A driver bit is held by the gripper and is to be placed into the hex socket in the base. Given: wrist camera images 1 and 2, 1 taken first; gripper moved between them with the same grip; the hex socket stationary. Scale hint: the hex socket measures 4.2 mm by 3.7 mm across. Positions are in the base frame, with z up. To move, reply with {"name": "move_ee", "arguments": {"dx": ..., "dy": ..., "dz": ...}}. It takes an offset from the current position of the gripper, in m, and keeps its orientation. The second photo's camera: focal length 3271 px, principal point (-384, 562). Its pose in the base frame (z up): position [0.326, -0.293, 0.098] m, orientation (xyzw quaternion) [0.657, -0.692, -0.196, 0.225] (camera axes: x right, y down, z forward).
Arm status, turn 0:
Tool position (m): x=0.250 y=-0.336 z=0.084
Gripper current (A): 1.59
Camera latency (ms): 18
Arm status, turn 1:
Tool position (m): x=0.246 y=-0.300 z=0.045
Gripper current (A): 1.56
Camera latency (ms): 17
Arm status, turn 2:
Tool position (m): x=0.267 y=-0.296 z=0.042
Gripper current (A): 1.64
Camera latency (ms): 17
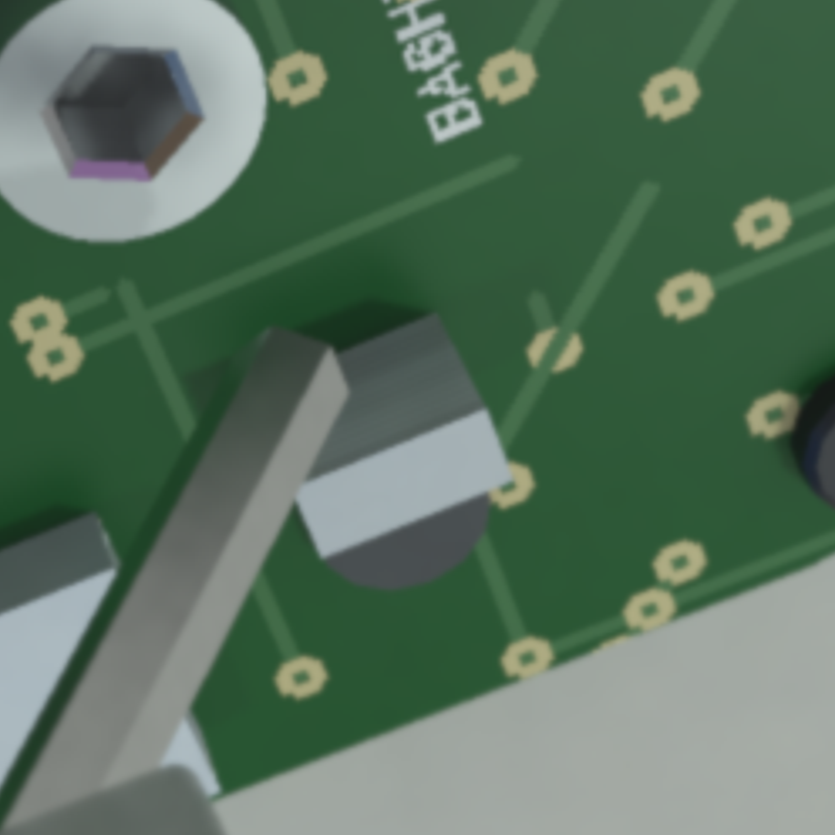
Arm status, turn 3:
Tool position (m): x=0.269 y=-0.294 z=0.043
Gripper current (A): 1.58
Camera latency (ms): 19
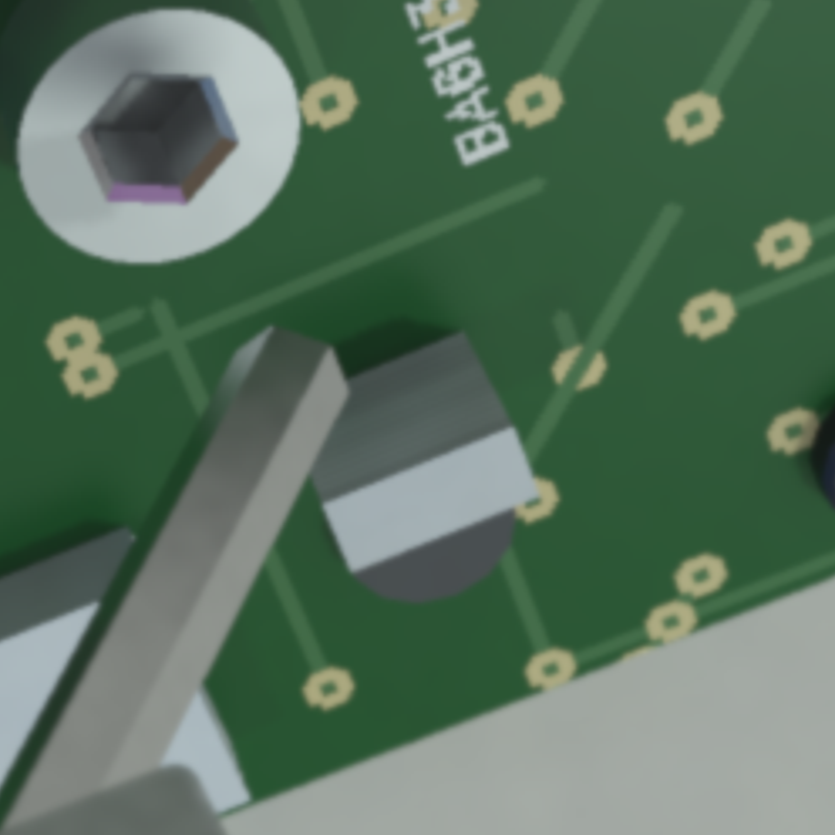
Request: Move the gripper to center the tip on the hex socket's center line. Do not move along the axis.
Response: {"name": "move_ee", "arguments": {"dx": 0.002, "dy": 0.002, "dz": 0.000}}

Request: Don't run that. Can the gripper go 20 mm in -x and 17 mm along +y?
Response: {"name": "move_ee", "arguments": {"dx": -0.020, "dy": 0.017, "dz": 0.000}}

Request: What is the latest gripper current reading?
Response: 1.58 A

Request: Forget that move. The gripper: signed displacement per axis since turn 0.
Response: x=0.019 y=0.042 z=-0.041
